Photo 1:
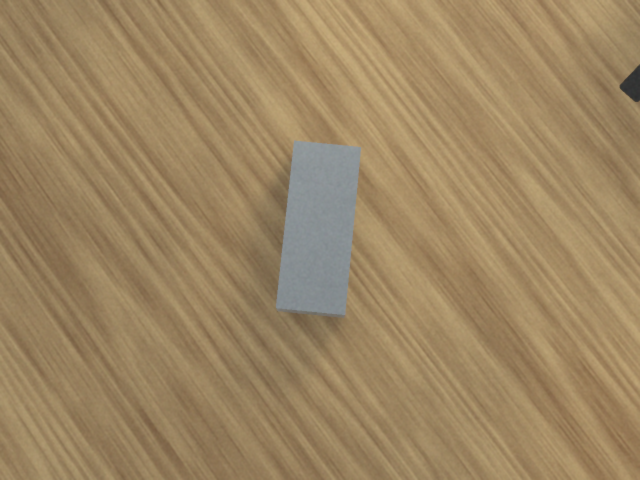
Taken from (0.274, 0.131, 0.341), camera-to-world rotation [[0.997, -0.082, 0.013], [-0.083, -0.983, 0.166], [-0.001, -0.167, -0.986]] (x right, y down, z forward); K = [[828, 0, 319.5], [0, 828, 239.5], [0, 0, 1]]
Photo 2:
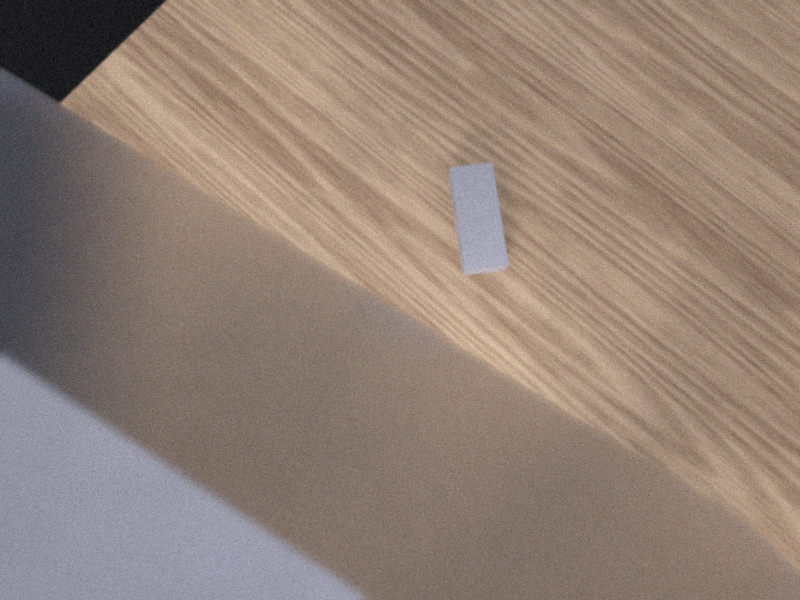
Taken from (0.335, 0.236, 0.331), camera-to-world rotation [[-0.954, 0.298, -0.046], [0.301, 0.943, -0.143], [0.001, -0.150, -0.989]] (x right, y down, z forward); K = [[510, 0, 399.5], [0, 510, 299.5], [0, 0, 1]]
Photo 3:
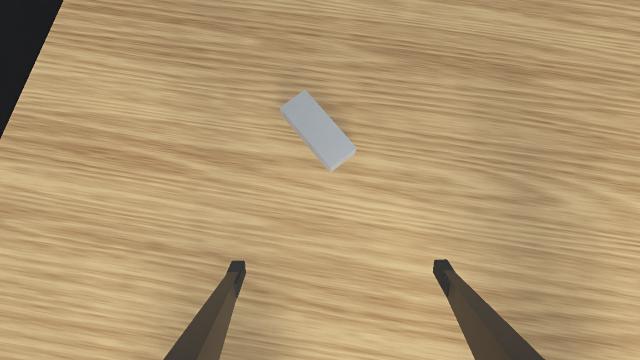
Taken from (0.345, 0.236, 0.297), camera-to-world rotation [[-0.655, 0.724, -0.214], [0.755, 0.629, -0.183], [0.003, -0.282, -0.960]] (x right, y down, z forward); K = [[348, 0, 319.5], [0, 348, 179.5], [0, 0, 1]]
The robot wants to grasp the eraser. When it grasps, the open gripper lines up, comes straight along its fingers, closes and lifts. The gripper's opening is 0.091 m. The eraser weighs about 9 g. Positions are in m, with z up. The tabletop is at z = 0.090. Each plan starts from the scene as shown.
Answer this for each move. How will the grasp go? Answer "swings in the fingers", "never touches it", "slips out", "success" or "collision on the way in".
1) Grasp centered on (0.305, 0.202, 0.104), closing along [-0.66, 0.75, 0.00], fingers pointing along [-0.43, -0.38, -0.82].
never touches it
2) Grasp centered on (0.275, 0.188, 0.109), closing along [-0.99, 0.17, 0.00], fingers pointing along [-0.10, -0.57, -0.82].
never touches it
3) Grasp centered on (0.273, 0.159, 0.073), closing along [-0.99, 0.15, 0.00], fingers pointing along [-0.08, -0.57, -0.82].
collision on the way in
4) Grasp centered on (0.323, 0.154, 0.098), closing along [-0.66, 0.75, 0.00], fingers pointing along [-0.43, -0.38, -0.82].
collision on the way in
